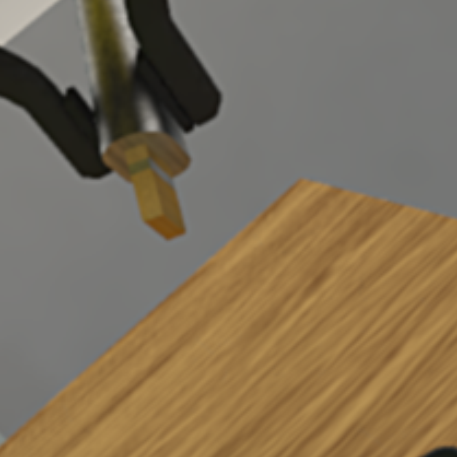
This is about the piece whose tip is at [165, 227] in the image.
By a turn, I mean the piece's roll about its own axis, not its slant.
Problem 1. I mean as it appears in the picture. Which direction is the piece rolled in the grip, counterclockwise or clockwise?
Clockwise

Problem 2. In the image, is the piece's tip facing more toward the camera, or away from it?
Toward

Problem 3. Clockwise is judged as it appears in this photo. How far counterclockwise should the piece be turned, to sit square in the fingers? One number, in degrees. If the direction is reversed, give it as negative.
7
